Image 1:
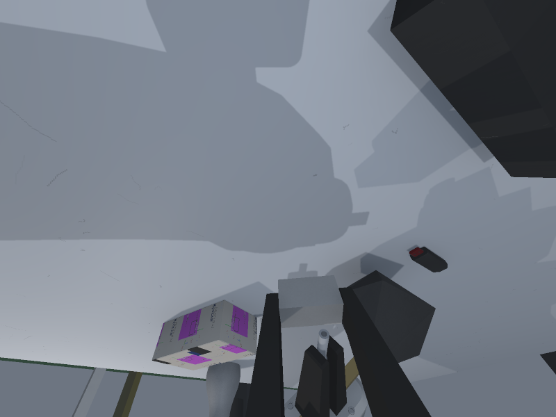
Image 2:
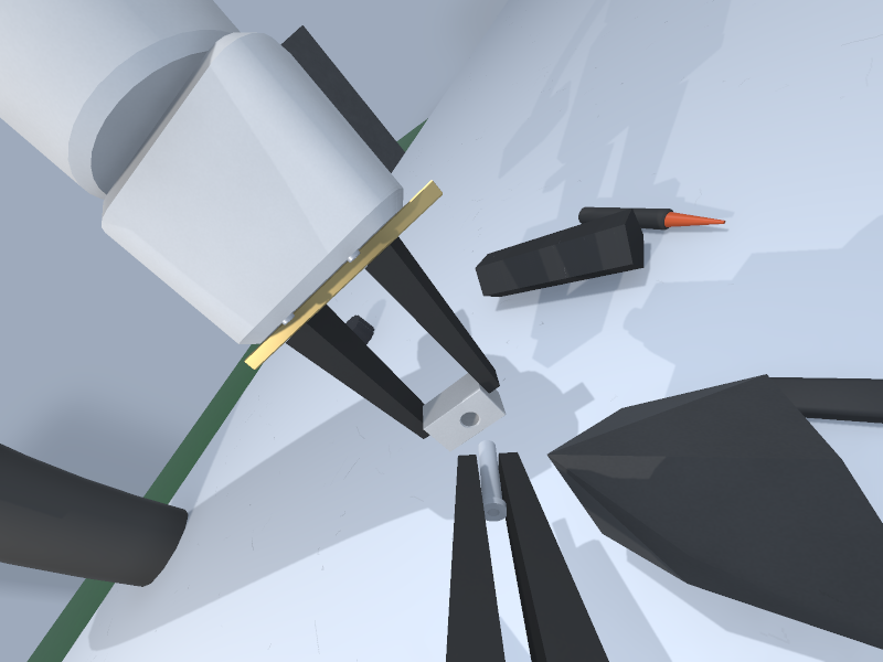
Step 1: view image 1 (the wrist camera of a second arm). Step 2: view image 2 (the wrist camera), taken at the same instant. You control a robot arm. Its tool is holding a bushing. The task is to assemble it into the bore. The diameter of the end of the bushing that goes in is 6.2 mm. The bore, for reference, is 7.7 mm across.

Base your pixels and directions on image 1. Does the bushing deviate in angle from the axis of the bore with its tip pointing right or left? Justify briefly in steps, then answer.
Tip at (324, 333)
10 mm back along its center line: (322, 344)
If it were straight, that would be at (323, 343)
The difference has a component of 1.2 px left
At about 1.67 px/mm, that's 1.2 / 1.67 = 0.7 mm
Its tail end leans asin(0.7 / 10) = 4° that way, so its tip points right
=> right
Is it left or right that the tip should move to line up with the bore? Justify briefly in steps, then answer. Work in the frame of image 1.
Tip at (324, 333), bore at (313, 309)
Gap along the axis ≈ 21.0 mm
Pushed straight in, it lands at (324, 311)
Its miss has a component of 11.6 px right
Scale that way ≈ 1.86 px/mm
Offset = 11.6 / 1.86 = 6.2 mm
=> left
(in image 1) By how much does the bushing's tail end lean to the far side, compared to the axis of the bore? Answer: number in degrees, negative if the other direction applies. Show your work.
Tip at (324, 333)
10 mm back along its center line: (322, 344)
If it were straight, that would be at (323, 343)
The difference has a component of 1.2 px to the near side
At about 1.65 px/mm, that's 1.2 / 1.65 = 0.7 mm
Its tail end leans asin(0.7 / 10) = 4° that way, so its tip points to the far side
=> -4
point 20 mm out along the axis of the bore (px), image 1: (313, 330)
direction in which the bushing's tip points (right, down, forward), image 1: [-0.01, -0.89, -0.45]
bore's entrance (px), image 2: (470, 420)
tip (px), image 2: (486, 446)
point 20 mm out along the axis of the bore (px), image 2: (477, 455)
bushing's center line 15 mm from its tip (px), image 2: (490, 480)
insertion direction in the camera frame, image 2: [-0.05, -0.46, 0.89]
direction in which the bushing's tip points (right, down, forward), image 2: [0.05, -0.47, 0.88]
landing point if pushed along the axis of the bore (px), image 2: (478, 409)
